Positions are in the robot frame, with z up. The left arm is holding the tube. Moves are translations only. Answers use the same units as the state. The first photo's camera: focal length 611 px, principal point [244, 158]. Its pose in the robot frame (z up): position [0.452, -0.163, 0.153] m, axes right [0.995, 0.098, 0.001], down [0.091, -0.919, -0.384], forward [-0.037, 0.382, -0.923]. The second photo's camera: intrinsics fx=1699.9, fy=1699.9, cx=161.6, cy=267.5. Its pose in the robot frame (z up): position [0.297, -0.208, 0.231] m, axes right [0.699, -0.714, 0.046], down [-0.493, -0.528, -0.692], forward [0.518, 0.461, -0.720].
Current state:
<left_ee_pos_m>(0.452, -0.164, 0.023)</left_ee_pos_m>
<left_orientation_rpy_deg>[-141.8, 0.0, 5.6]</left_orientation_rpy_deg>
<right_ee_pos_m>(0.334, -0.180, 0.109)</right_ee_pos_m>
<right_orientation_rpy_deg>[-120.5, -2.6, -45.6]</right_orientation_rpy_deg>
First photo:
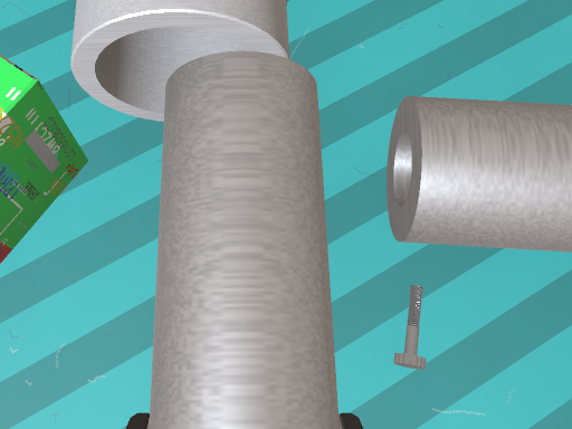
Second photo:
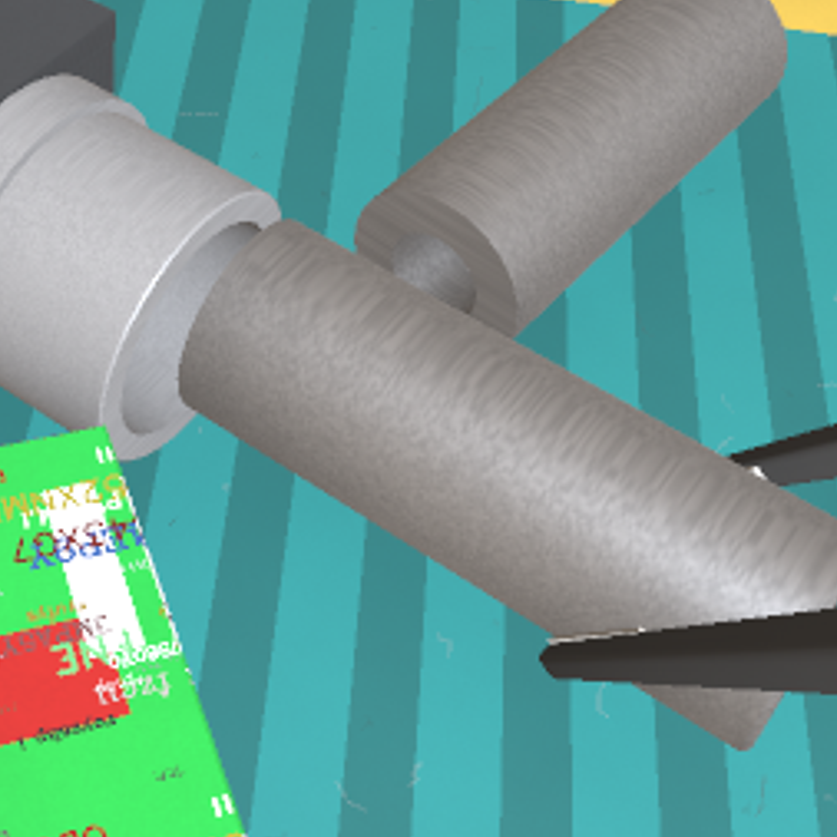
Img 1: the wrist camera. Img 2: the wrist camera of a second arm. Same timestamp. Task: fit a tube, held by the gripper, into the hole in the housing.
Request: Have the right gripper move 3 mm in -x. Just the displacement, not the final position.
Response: (-0.003, 0.000, 0.000)
